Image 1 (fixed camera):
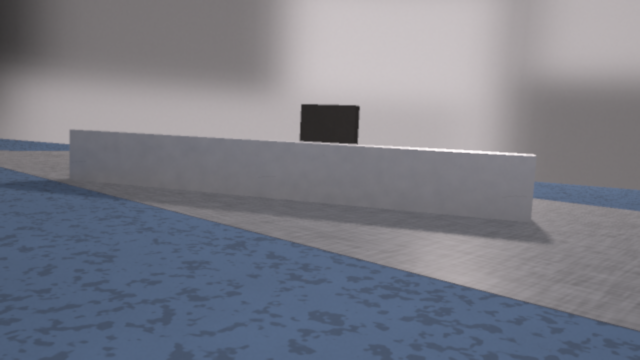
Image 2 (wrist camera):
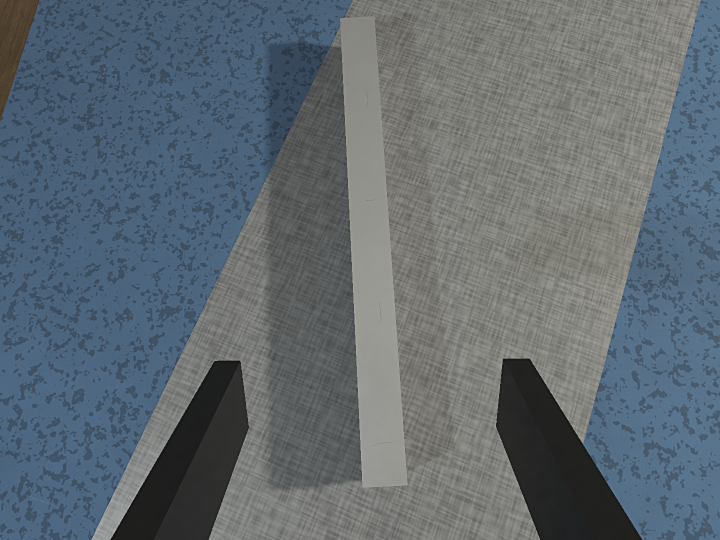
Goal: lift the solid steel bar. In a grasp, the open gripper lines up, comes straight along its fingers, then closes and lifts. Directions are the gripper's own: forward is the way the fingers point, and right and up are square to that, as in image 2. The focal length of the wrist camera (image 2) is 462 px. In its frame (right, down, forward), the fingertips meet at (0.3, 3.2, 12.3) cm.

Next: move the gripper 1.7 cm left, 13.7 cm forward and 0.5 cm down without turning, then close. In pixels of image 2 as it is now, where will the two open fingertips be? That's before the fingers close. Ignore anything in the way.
(277, 251) and (399, 249)

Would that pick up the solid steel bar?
Yes

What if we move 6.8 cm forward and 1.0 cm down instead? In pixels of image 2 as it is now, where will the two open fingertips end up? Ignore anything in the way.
(289, 313) and (452, 312)

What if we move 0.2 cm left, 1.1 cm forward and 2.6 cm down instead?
(258, 443) and (475, 442)

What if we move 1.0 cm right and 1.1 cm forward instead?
(288, 369) and (521, 367)

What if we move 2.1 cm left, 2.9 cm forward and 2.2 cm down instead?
(211, 397) and (407, 396)
